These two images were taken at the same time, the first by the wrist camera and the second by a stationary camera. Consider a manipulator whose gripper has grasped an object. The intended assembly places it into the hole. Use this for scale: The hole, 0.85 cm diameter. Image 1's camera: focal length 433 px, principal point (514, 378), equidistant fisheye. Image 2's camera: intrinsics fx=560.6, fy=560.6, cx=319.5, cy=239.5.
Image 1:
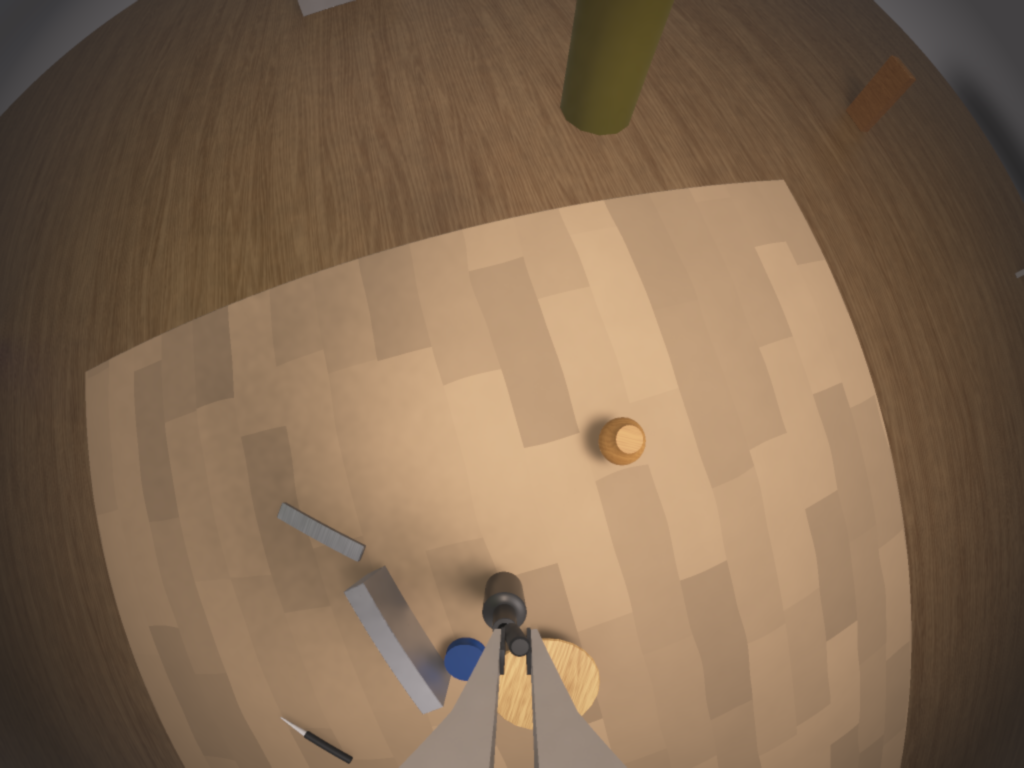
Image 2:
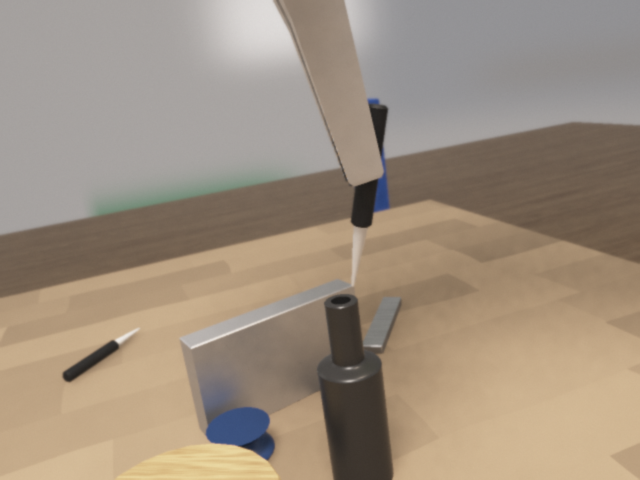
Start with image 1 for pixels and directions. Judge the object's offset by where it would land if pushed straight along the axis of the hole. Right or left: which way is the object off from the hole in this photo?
It's off to the right.
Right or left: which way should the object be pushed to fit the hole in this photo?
It should be pushed to the left.
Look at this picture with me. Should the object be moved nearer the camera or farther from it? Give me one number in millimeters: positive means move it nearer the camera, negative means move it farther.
-5.5 mm
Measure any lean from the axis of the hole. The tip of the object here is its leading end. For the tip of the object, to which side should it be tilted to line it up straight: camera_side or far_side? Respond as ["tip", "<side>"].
["tip", "camera_side"]
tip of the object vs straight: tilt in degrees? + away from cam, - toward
+13°
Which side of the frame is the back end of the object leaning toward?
Right
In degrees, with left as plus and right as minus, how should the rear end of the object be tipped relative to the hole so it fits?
+3°
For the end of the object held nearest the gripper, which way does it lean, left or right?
right
